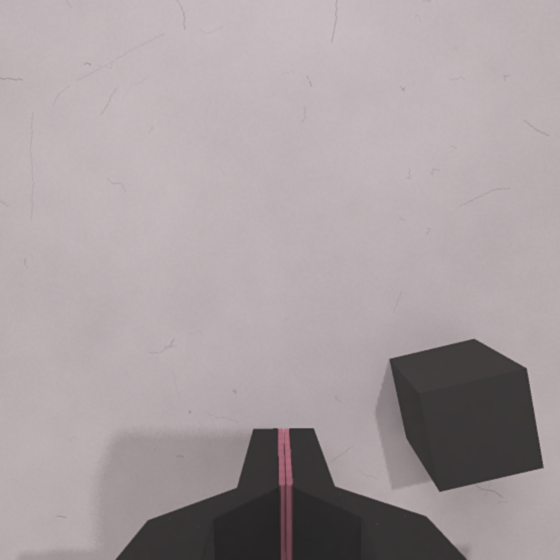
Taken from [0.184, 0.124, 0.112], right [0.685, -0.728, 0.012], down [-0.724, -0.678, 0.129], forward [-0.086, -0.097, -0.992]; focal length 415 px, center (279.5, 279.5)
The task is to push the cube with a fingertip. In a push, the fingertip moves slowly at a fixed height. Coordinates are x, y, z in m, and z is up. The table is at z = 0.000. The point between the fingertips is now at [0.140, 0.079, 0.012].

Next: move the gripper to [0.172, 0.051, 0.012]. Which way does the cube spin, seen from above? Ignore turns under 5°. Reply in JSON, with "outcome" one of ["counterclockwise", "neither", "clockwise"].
{"outcome": "counterclockwise"}

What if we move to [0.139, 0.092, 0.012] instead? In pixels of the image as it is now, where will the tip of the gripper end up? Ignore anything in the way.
[244, 444]

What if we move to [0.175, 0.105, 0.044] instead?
[316, 346]

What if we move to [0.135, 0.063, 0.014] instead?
[316, 528]
